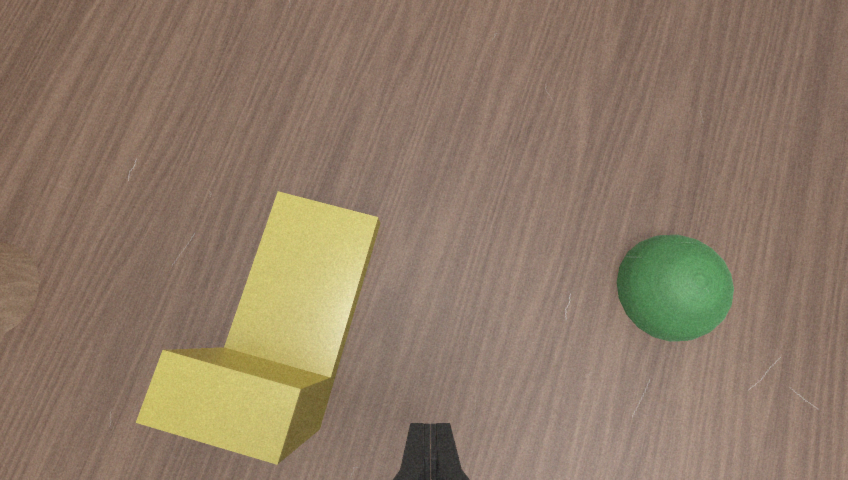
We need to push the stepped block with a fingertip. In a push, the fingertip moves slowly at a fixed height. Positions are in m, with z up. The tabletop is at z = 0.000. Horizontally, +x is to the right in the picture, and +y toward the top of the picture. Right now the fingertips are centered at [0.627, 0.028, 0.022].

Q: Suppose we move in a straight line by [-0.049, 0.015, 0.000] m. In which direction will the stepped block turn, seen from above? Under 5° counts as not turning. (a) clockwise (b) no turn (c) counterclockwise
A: a
